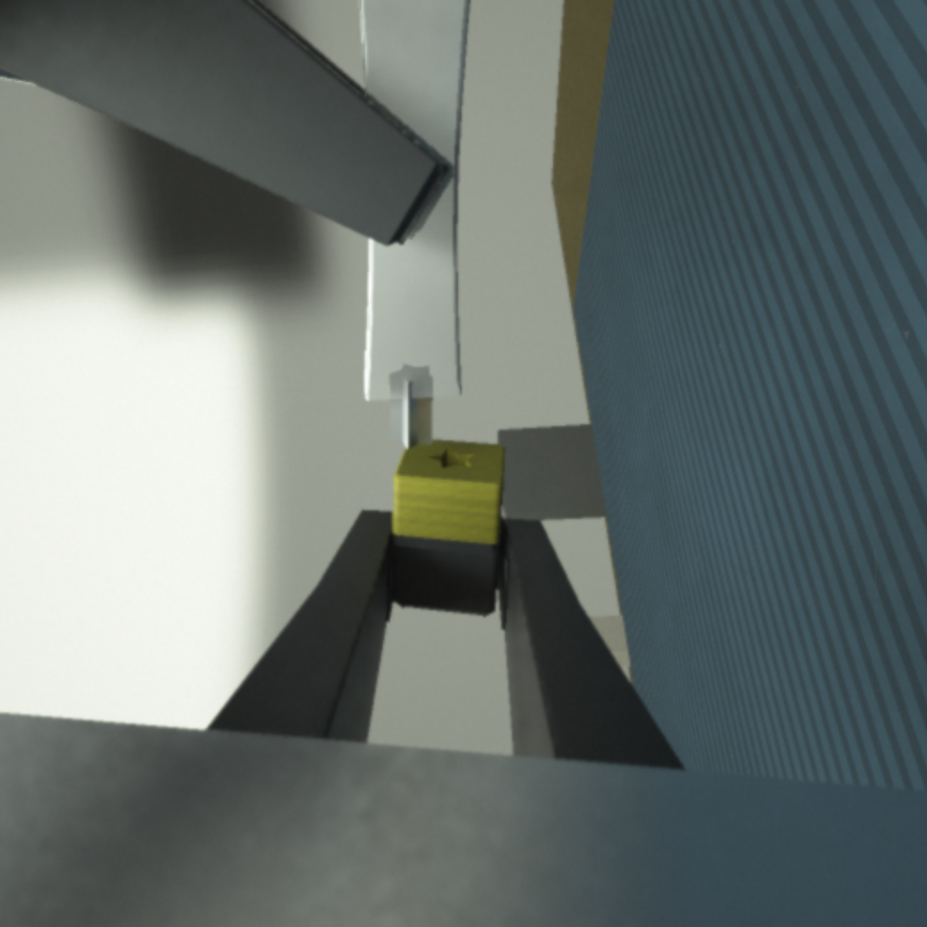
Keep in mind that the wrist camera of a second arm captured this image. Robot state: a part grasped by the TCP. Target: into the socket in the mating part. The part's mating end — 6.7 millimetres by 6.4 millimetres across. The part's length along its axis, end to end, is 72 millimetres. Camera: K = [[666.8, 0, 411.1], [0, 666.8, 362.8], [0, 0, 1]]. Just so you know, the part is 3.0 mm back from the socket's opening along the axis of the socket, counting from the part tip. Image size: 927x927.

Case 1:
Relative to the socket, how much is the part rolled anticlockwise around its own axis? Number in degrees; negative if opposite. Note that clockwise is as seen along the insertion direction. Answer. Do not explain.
+15

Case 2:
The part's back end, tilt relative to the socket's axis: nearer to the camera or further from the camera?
Nearer

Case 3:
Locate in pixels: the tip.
[412, 438]

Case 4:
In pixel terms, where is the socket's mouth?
[452, 458]

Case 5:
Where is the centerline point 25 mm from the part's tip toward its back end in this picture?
[412, 290]

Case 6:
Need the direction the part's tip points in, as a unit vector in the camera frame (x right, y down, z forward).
[0.00, 0.91, 0.42]

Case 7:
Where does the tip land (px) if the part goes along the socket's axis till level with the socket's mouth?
[412, 456]

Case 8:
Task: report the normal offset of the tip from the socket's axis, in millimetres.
6.5
